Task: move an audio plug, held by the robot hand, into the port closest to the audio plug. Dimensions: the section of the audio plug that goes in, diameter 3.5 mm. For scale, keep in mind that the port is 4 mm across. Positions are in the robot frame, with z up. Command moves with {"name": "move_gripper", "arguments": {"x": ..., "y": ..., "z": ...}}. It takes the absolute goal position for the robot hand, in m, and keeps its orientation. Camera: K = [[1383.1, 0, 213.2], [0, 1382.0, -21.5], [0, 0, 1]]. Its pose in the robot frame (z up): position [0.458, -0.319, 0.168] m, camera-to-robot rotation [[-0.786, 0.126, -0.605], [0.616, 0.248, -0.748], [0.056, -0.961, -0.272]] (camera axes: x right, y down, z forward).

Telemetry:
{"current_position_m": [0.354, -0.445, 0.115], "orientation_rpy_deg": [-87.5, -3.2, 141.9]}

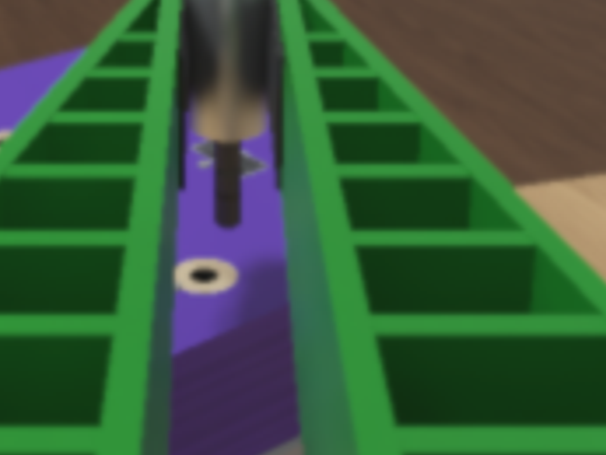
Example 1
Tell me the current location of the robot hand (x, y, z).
[0.354, -0.445, 0.115]
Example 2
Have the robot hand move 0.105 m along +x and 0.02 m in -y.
{"name": "move_gripper", "arguments": {"x": 0.459, "y": -0.465, "z": 0.115}}
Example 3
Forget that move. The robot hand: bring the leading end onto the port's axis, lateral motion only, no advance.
{"name": "move_gripper", "arguments": {"x": 0.356, "y": -0.448, "z": 0.115}}
